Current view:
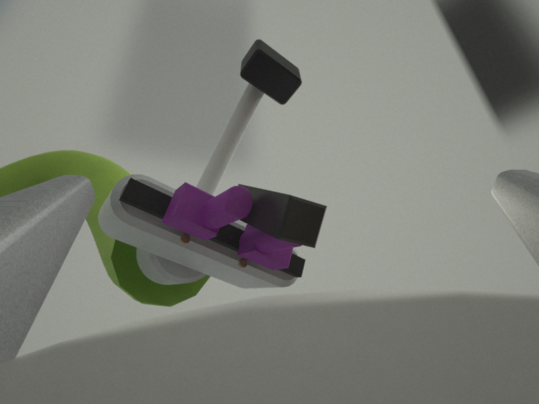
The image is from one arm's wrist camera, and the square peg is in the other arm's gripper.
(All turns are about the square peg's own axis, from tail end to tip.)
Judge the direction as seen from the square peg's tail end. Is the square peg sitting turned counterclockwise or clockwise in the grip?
clockwise
